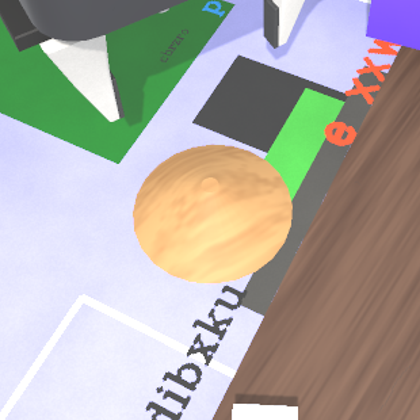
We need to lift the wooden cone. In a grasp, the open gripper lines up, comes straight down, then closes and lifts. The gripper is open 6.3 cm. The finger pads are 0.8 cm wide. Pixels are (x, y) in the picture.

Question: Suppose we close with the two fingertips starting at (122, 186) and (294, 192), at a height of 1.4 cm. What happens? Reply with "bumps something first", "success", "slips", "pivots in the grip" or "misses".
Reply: slips
